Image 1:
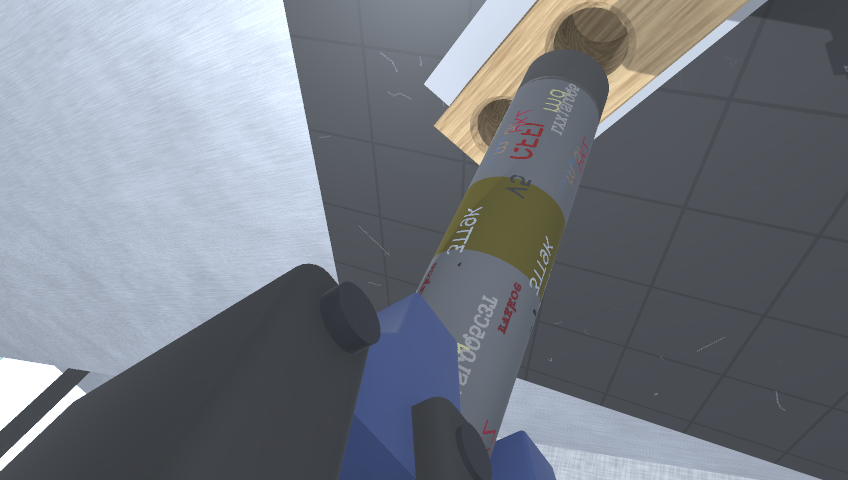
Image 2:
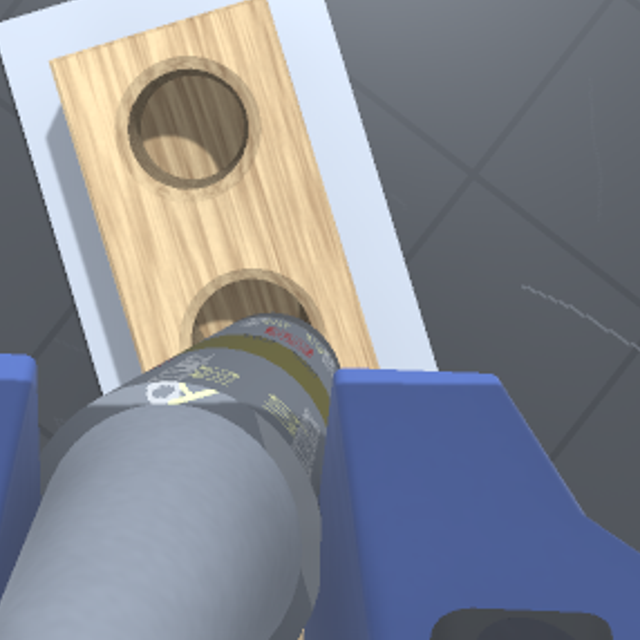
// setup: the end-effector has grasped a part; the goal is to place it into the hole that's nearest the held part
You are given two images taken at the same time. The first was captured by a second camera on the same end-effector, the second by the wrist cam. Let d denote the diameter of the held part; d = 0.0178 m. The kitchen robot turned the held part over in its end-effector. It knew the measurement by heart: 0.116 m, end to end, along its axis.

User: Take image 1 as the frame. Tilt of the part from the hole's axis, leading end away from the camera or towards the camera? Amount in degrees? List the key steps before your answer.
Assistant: If it were straight, the part would be seen about 25° from end-on
It's seen about 35° from end-on
Its tail end leans 35 - 25 = 10° away from the camera, so its leading end points towards the camera
Final answer: 10 degrees towards
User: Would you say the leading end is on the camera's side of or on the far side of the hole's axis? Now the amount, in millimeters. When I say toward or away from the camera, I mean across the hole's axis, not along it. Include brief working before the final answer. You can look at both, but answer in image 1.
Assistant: Leading end at (566, 85), hole at (588, 48)
Gap along the axis ≈ 25.8 mm
Pushed straight in, it lands at (585, 42)
Its miss has a component of 4.6 px towards the camera
Scale that way ≈ 4.16 px/mm
Offset = 4.6 / 4.16 = 1.1 mm
Final answer: 1.1 mm to the camera's side
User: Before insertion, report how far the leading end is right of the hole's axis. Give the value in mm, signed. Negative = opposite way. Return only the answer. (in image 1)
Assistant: -1.3
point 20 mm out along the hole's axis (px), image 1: (574, 80)
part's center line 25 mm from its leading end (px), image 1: (534, 161)
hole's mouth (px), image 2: (252, 342)
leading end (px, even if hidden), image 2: (272, 383)
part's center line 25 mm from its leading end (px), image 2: (253, 411)
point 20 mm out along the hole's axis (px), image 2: (257, 372)
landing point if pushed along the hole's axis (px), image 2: (263, 342)
